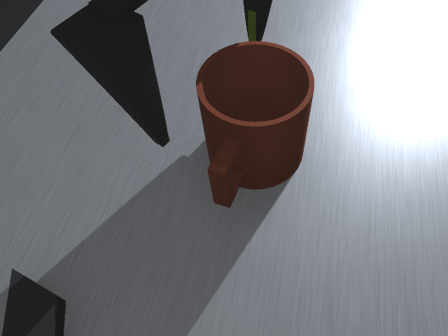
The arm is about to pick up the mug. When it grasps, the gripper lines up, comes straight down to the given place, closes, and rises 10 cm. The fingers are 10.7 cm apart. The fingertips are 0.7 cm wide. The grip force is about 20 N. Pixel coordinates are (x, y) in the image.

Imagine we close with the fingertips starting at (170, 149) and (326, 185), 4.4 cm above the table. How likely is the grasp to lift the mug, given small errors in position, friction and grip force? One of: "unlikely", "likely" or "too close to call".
likely
